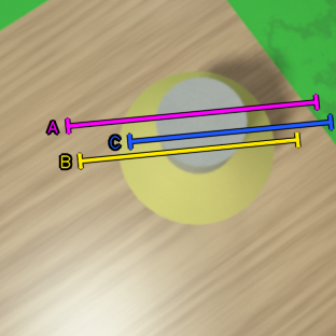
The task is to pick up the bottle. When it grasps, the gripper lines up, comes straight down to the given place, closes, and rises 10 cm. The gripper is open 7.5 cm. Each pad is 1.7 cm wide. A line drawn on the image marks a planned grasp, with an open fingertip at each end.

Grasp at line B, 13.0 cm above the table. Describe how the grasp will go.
It's held firmly, and lifts cleanly.
